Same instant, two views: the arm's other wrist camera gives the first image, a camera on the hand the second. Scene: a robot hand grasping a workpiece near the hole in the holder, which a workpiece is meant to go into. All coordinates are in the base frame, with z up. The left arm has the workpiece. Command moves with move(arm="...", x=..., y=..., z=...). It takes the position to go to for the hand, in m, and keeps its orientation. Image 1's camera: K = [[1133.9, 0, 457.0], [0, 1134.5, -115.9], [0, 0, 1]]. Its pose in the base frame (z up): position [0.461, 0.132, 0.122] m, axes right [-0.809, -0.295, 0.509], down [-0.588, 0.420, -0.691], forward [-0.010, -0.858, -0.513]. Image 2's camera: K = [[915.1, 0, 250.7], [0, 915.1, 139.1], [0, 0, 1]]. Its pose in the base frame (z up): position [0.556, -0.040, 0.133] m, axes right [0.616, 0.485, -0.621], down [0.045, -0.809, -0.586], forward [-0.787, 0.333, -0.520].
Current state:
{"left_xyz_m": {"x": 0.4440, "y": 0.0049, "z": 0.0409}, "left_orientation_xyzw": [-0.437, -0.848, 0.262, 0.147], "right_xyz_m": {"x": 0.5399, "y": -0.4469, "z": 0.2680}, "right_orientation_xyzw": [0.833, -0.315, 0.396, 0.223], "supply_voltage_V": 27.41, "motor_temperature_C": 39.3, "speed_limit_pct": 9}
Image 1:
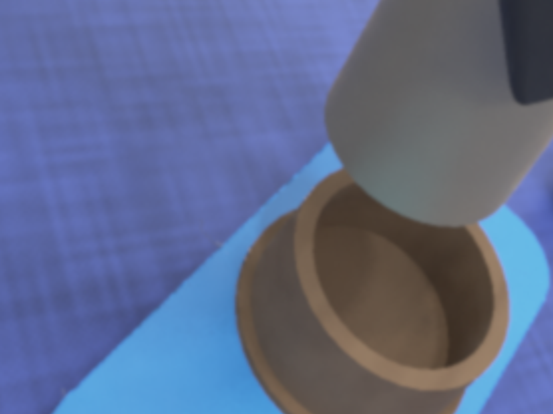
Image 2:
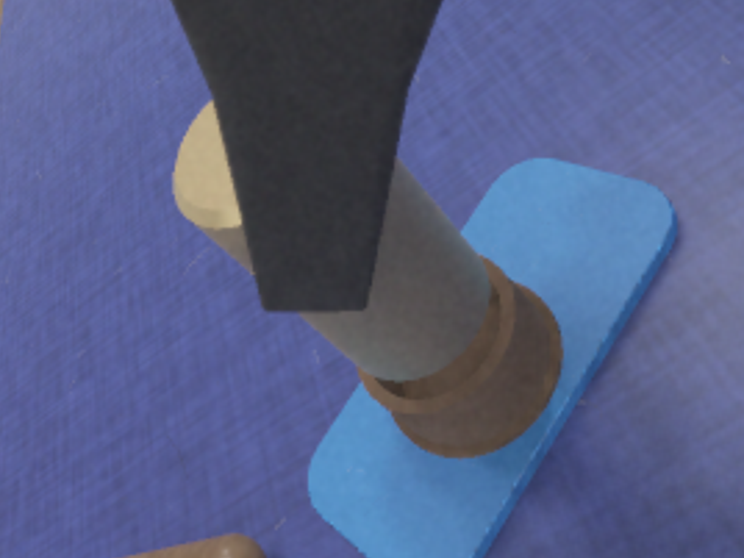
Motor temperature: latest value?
39.3 C

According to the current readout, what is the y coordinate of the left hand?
0.0049
